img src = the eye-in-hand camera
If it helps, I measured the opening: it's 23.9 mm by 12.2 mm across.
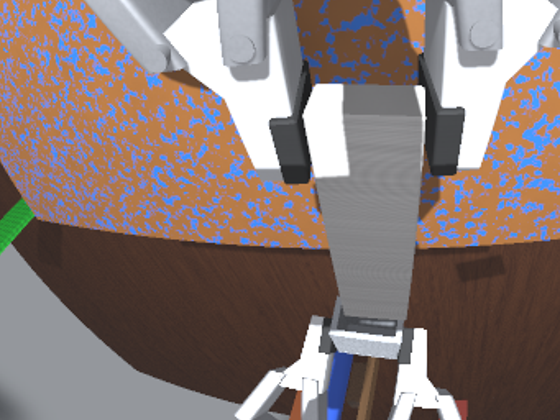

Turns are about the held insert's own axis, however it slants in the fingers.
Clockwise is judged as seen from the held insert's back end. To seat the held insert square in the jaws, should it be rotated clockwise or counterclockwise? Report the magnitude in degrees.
8° counterclockwise
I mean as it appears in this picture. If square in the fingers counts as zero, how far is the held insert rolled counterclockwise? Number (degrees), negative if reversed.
-8
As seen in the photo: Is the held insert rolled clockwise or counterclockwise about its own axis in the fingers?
clockwise
